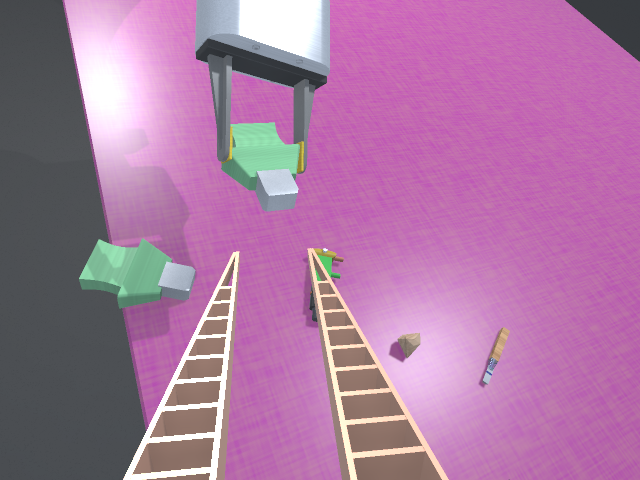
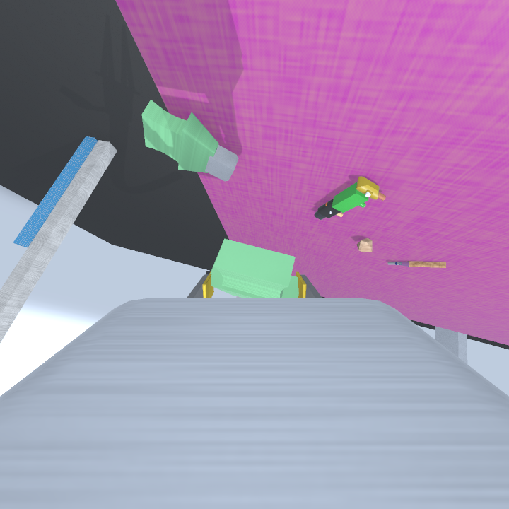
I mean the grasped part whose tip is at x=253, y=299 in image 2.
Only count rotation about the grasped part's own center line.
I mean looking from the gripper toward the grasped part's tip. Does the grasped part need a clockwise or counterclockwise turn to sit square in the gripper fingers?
counterclockwise
